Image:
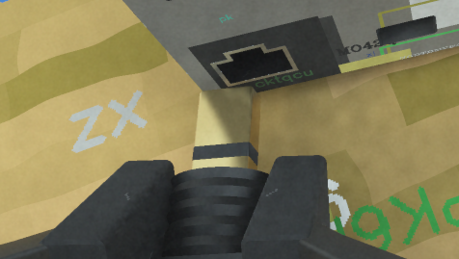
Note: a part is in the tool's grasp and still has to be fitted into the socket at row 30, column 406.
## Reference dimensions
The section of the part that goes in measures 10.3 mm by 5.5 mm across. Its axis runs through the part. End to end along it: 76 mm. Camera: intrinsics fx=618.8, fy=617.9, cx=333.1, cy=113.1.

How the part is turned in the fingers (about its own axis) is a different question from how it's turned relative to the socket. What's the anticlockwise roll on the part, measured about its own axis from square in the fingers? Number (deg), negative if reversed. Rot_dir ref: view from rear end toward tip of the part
7.4
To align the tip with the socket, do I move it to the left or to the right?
Right
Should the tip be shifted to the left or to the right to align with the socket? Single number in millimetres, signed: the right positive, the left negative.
33
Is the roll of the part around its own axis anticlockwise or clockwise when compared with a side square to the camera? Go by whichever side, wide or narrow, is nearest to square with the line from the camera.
Anticlockwise
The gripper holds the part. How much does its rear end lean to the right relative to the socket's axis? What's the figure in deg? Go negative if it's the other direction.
-7.9
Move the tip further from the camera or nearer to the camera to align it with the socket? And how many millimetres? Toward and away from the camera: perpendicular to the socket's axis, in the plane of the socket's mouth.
8 mm nearer
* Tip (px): x=230, y=95
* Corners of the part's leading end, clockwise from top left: x=200, y=91, x=251, y=85, x=260, y=98, x=211, y=103
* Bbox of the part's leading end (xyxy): [200, 85, 260, 103]
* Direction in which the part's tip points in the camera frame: [0.00, -0.89, 0.45]
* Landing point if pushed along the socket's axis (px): x=229, y=81
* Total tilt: 7.9°
